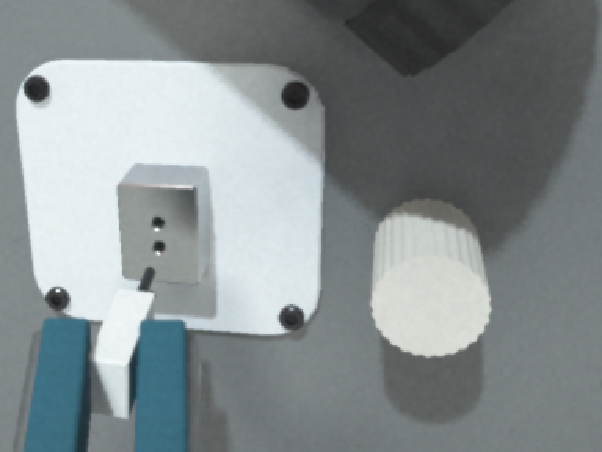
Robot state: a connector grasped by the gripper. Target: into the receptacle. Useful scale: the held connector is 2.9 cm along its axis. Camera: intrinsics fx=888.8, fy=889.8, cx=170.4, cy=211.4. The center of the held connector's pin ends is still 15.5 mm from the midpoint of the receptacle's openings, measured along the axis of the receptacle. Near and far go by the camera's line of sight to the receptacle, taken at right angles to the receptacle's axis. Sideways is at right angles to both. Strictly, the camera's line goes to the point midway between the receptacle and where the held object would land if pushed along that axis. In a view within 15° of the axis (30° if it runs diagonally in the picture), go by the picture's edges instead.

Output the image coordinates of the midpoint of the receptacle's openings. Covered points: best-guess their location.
(158, 235)
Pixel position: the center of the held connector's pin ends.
(150, 283)
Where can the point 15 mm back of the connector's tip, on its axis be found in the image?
(129, 335)
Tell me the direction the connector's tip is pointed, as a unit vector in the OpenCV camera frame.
[0.20, -0.49, 0.85]
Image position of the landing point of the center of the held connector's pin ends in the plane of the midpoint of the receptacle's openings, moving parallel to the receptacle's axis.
(170, 246)
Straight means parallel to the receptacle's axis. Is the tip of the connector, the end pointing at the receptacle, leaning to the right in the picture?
No
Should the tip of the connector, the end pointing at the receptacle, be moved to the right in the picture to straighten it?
Yes
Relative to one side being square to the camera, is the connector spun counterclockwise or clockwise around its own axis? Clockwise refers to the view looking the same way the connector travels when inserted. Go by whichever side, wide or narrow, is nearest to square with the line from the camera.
Counterclockwise
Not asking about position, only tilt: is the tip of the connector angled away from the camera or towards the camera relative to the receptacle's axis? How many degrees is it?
5° towards
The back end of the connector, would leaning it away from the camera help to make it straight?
No
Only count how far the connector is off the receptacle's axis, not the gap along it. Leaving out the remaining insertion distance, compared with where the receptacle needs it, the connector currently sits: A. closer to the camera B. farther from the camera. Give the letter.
B
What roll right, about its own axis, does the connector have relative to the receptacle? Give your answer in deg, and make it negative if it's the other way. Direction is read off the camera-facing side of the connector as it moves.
5
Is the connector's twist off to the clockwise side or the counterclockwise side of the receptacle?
clockwise
